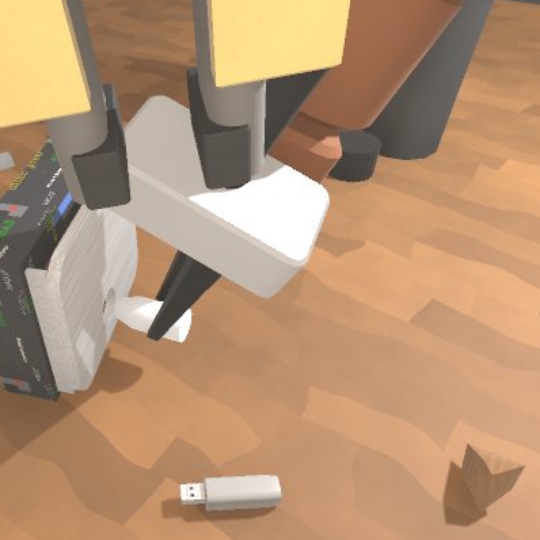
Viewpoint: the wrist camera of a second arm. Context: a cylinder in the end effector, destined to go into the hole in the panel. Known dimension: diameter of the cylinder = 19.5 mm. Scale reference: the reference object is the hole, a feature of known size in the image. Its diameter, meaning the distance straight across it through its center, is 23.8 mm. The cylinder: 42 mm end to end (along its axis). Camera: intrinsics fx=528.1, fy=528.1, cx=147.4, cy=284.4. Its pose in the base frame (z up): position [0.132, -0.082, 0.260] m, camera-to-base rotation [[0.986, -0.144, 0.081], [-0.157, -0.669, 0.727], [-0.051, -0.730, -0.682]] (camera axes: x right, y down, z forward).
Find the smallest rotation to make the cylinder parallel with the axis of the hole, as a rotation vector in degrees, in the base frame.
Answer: [1, 1, 10]
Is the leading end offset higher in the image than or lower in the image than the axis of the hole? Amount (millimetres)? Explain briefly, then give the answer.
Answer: Leading end at [119, 307], hole at [109, 306]
Gap along the axis ≈ 10.6 mm
Pushed straight in, it lands at [102, 304]
Its miss has a component of 0.6 px toward the top of the picture
Scale that way ≈ 1.63 px/mm
Offset = 0.6 / 1.63 = 0.4 mm
So: Higher, 0.4 mm
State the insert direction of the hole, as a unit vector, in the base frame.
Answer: [-0.92, 0.40, 0.00]
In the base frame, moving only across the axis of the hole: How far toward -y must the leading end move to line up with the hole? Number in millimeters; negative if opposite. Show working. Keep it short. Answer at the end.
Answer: Move toward the bottom of the picture ≈ 0.3 mm, along [-0.30, -0.67, -0.68]
Move away from the viewer ≈ 15.3 mm, along [0.27, 0.62, -0.74]
y: 0.3 × -0.67 + 15.3 × 0.62 = 9.3 mm
So: -9.3
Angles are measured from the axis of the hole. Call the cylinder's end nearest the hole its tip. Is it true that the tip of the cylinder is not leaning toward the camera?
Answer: Yes
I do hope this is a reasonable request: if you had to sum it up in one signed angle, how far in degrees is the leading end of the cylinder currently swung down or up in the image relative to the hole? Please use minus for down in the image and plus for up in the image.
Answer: +6°
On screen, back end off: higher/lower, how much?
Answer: Lower, 6°
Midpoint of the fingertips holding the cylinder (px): [155, 320]
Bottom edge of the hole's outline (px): [106, 325]
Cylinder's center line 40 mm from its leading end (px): [181, 324]
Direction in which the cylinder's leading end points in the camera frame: [-0.91, -0.23, 0.35]
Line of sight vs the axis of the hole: 74°
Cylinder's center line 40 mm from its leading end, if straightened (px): [185, 317]
